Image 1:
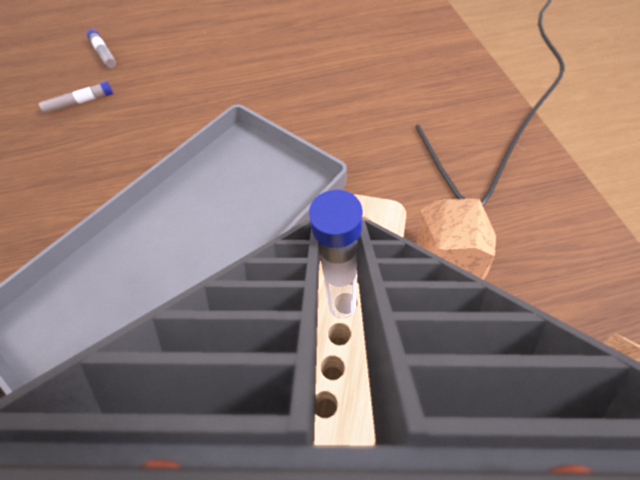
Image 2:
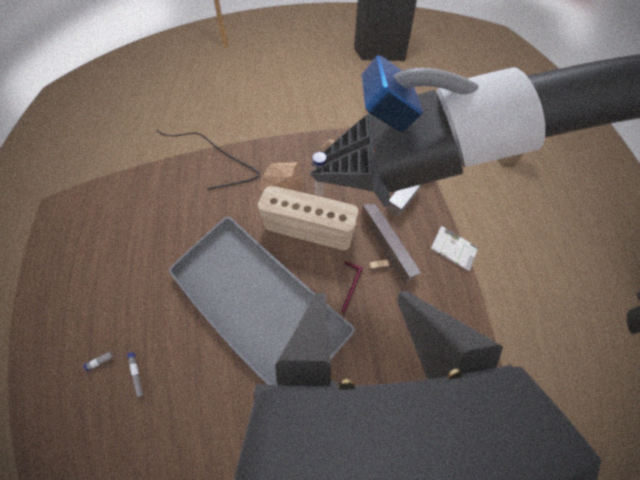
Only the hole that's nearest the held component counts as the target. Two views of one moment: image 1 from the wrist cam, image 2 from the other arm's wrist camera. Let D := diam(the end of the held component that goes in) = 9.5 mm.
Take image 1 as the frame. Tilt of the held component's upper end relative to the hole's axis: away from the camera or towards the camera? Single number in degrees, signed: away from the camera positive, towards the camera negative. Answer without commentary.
0.1
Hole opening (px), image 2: (319,211)

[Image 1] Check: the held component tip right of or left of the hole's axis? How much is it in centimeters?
Right, 0.07 cm
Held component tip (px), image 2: (319,192)
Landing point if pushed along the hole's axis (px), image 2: (319,211)

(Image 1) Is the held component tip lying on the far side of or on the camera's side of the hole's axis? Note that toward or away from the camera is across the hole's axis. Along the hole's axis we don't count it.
Camera's side

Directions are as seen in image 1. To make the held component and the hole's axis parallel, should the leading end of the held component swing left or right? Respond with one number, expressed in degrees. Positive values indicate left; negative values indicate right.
2.3

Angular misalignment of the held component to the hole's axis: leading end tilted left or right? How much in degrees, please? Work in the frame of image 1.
Right, 2.3°
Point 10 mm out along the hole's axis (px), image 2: (319,207)
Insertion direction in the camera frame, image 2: [0.00, 0.46, 0.89]
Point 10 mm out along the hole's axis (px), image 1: (339,326)
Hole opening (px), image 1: (339,333)
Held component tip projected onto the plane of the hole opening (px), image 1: (340,335)
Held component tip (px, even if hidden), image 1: (342,306)
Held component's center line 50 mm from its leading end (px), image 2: (319,162)
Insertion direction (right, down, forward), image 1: [0.04, 0.50, 0.86]
